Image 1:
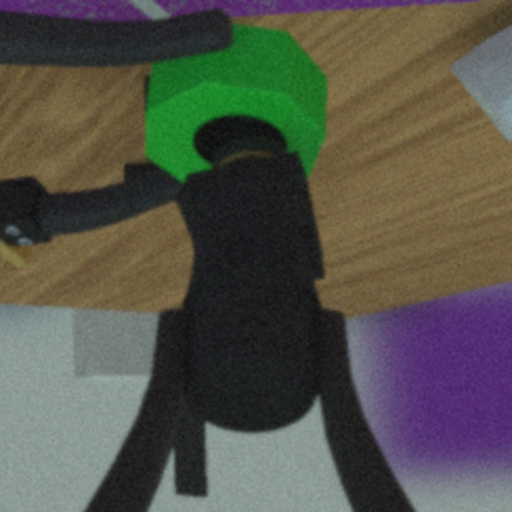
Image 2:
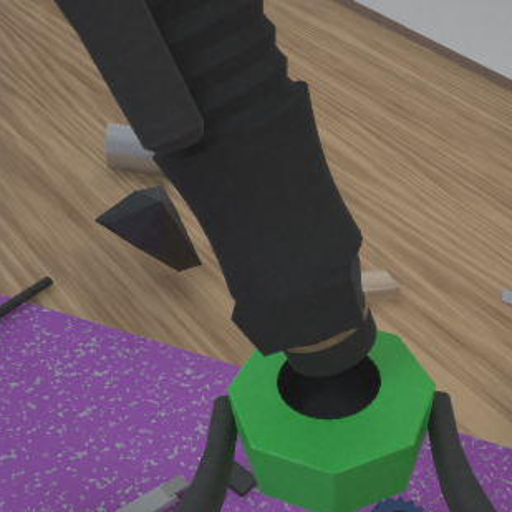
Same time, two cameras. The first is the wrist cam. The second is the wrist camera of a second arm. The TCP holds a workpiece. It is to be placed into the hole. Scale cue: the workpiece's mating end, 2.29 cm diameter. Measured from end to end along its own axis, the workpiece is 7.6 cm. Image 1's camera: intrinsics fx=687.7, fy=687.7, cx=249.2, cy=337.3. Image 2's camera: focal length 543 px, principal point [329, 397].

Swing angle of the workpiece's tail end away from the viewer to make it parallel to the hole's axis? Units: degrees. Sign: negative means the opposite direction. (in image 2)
-8
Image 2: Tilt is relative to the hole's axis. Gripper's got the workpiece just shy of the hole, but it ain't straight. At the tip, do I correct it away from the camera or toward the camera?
Away
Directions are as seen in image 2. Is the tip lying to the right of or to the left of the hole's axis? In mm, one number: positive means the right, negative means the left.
1
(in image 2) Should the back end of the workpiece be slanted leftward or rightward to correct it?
It should be slanted rightward.
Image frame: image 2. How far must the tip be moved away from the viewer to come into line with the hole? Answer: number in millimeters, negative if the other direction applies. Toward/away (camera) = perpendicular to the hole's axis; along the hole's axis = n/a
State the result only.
-4
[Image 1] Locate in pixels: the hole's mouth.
[240, 145]
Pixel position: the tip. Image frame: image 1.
[252, 170]
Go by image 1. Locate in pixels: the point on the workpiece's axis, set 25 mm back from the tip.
[252, 230]
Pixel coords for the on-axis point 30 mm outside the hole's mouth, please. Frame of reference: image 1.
[233, 242]
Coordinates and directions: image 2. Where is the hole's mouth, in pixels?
[328, 379]
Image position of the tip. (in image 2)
[333, 346]
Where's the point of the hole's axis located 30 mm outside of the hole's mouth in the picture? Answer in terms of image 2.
[326, 281]
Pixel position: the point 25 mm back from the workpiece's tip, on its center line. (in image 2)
[293, 258]
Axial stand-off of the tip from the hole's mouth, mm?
8 mm
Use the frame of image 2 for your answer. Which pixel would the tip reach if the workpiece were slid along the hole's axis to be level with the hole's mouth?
[334, 368]
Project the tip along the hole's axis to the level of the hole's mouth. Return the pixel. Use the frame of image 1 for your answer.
[254, 146]
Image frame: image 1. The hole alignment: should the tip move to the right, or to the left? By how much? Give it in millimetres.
4 mm left
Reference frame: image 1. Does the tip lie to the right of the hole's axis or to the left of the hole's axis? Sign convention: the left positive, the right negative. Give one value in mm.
-4
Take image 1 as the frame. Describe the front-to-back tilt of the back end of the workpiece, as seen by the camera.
Leaning toward the camera
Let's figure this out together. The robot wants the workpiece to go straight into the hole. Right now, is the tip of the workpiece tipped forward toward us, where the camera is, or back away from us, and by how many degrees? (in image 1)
Back away from us, 21 degrees.
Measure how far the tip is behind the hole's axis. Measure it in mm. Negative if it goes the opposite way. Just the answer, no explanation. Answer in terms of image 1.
0
